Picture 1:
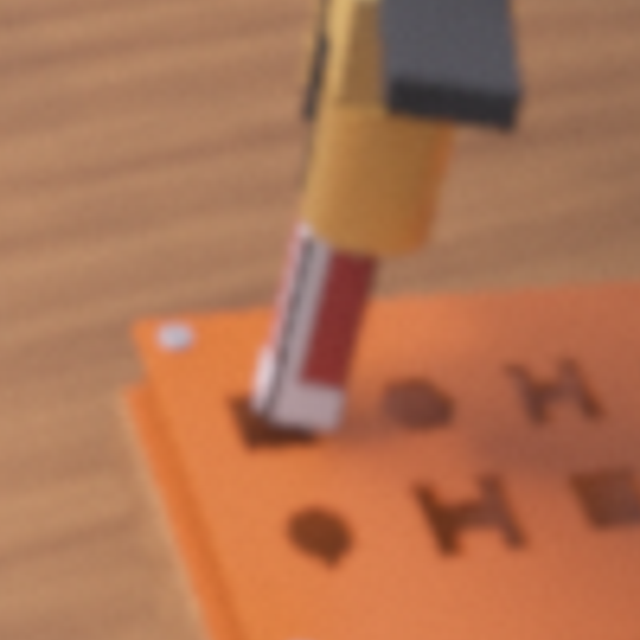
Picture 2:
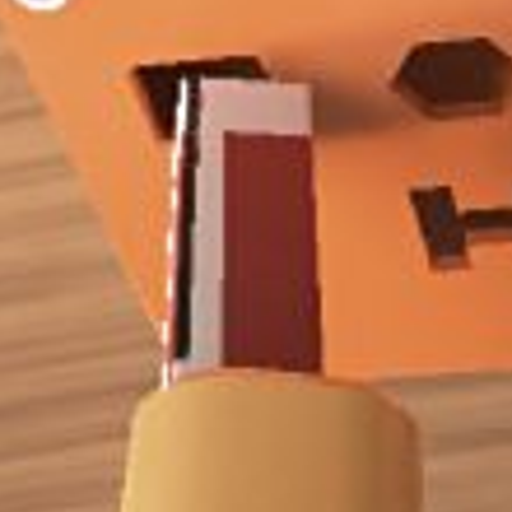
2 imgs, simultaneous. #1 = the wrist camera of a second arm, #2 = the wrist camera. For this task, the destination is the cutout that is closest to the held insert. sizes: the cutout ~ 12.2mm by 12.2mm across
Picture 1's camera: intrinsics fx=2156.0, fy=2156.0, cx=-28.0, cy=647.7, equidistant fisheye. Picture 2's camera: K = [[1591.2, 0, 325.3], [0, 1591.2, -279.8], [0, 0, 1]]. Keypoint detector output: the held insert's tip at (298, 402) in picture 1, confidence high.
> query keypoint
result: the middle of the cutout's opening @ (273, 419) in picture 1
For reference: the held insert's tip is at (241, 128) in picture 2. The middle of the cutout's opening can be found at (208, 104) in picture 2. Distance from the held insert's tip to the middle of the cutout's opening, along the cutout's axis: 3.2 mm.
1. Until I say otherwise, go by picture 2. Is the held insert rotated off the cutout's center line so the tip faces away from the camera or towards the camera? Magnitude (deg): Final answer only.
Away, 11.0°
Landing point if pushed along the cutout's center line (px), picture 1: (294, 417)
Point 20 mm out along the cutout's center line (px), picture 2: (186, 297)
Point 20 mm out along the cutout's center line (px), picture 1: (293, 321)
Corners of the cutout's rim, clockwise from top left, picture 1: (224, 395), (299, 388), (323, 443), (247, 451)
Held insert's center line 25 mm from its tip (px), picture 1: (333, 260)
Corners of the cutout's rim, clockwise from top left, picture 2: (129, 69), (257, 57), (285, 137), (163, 148)
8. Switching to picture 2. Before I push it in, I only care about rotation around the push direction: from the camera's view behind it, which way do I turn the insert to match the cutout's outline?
Counterclockwise
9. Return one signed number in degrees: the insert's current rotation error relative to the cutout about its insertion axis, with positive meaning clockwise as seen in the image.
18.2
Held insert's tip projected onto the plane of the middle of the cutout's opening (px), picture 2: (243, 100)
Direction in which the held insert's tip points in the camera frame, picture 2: [-0.04, -0.48, 0.87]
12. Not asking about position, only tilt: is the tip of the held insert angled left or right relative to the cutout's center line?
Left
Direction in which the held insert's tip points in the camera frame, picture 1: [-0.13, 0.76, 0.63]
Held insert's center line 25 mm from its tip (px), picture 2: (240, 351)
